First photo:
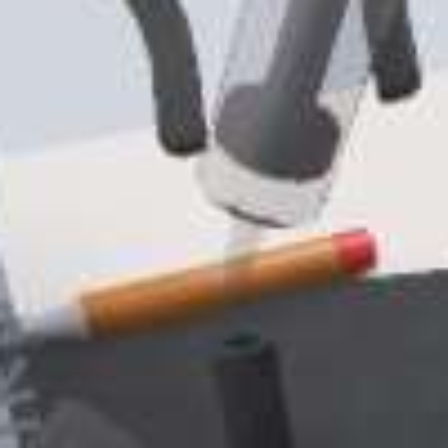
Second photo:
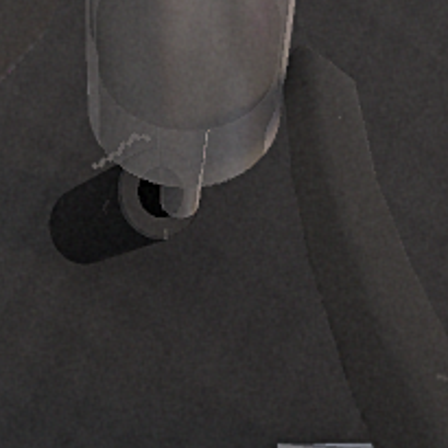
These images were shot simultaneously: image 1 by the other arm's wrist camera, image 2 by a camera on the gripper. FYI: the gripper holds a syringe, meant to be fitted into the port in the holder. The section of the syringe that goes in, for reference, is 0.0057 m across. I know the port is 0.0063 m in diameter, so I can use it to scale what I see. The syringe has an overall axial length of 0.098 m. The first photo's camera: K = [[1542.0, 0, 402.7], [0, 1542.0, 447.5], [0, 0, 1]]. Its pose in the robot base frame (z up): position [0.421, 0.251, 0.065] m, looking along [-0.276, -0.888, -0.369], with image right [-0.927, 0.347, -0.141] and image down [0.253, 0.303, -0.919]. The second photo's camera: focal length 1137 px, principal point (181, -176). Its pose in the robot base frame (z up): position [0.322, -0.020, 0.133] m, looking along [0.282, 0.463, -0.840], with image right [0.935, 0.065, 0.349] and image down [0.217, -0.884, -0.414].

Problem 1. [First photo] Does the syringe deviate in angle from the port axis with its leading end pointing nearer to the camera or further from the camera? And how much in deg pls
Further, 22°

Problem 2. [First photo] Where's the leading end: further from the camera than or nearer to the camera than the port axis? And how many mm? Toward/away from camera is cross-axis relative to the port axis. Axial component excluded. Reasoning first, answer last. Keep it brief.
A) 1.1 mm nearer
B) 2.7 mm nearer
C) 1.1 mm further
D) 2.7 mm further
The first photo: leading end at (231, 281), port at (240, 341)
The second photo: leading end at (179, 201), port at (160, 192)
Let g be the gap along the axis, d the offset away from the first photo's camera, and s the offset to the right in the first photo
s ≈ 0.4 mm
In the first photo it looks 10.2 mm out along the axis: 0.96 g + 0.29 d = 10.2
In the second photo it looks 1.8 mm across the axis (down is positive): 0.77 d - 0.64 s = 1.8
Solving: g = 9.8 mm, d = 2.7 mm
Answer: D

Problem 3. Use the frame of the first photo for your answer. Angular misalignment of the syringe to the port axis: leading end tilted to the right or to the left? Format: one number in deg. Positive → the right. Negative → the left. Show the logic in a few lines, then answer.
Leading end at (231, 281)
30 mm back along its center line: (279, 126)
If it were straight, that would be at (197, 101)
The difference has a component of 75.2 px to the right
At about 6.35 px/mm, that's 75.2 / 6.35 = 11.8 mm
Its tail end leans asin(11.8 / 30) = 23° that way, so its leading end points to the left
Answer: -23

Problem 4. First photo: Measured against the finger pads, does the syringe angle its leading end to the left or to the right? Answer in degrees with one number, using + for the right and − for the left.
-33
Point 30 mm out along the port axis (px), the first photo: (207, 165)
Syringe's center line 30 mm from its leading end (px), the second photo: (187, 30)
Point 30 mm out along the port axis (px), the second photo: (255, 151)
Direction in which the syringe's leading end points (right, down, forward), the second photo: [-0.03, 0.79, 0.61]
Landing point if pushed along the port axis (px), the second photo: (152, 211)
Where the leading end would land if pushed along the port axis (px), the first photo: (242, 337)
